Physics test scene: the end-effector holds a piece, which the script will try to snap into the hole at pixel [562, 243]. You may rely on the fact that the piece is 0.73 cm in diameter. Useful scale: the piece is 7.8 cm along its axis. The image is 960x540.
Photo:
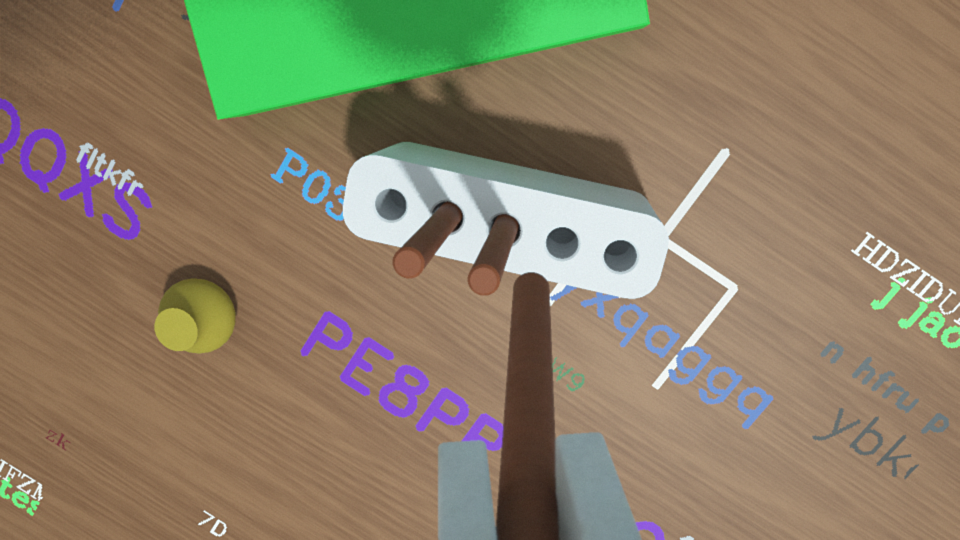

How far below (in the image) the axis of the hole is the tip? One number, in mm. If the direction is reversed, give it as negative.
-6.2

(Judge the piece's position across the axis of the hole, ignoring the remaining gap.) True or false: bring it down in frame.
True

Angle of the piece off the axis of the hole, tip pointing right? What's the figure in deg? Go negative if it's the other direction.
-2

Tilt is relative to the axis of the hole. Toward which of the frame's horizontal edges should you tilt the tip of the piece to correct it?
Toward the bottom edge

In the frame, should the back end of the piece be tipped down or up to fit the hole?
up

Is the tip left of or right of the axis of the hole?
Left

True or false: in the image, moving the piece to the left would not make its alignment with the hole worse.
False
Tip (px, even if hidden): (531, 287)
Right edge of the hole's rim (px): (578, 243)
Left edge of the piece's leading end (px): (516, 287)
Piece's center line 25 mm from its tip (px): (530, 346)

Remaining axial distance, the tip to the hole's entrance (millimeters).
Can't tell exactly when looking along the axis: about 56 to 80 mm. A look from the side would help.
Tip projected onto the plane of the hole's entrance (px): (542, 221)
